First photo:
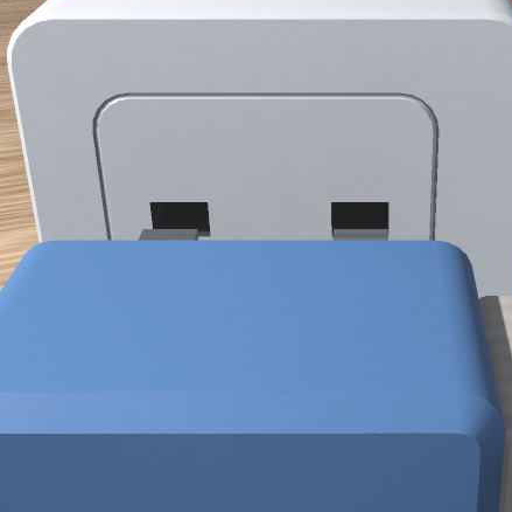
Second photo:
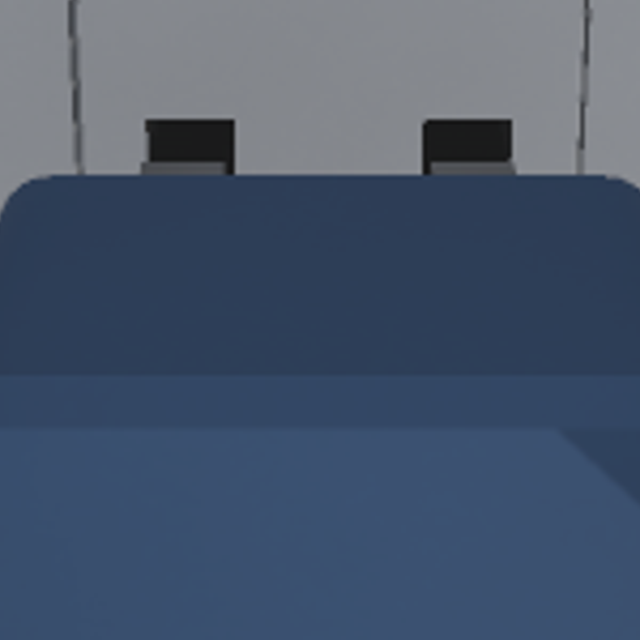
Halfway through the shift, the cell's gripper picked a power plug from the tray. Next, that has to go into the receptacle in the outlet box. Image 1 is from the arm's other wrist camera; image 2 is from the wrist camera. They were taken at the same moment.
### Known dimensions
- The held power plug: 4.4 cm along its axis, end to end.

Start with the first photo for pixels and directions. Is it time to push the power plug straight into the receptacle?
Yes. It's lined up and straight, so guide it straight in.
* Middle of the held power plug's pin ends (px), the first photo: (266, 242)
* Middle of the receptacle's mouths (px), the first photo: (270, 219)
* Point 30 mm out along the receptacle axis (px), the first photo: (242, 363)
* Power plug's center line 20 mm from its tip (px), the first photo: (248, 337)
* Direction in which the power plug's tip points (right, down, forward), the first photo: [0.00, -0.46, 0.89]
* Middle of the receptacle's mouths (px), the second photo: (329, 147)
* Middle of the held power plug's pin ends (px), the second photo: (327, 181)
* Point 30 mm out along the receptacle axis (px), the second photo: (329, 348)
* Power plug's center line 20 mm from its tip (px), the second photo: (327, 318)
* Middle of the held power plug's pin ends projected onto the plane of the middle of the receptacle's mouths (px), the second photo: (327, 147)
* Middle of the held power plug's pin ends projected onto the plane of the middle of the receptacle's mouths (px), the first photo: (271, 219)
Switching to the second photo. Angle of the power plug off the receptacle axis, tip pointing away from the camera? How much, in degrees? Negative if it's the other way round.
0
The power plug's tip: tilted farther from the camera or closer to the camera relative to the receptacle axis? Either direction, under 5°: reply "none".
none
